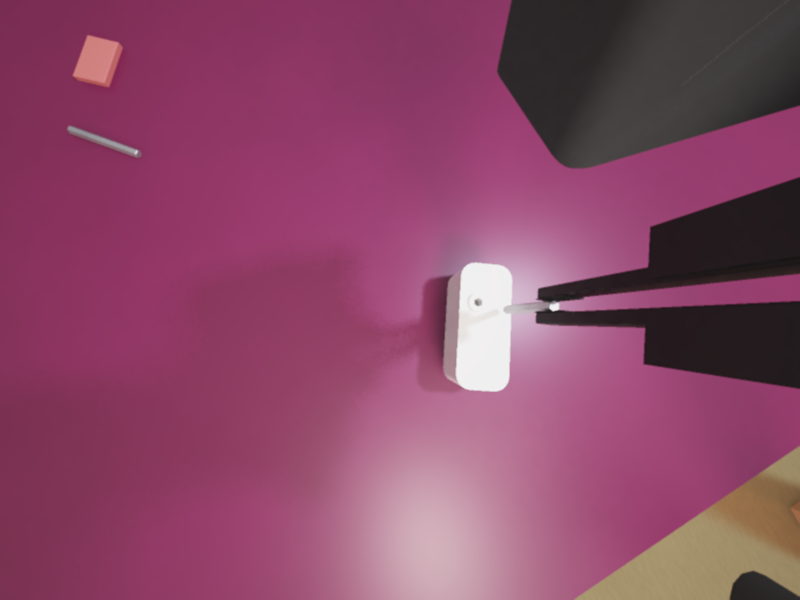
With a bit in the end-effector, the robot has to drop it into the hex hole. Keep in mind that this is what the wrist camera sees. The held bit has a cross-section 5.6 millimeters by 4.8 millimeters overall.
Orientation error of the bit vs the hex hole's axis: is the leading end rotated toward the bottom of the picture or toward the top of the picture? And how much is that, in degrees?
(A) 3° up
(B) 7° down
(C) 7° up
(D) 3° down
A
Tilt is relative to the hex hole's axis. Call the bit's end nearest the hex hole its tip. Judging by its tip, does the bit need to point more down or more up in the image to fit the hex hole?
down
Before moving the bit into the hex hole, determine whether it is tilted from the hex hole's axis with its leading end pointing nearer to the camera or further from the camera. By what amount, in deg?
0°
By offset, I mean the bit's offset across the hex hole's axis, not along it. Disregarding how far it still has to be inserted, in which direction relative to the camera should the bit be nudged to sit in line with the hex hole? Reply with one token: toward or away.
toward
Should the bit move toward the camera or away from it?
toward
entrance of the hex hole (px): (478, 302)
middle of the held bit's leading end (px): (506, 309)
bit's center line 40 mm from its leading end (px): (543, 306)
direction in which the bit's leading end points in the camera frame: [-0.10, 0.07, 0.99]
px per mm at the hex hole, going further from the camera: 1.5
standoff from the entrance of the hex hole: 5.2 mm
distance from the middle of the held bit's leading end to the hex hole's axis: 16.7 mm
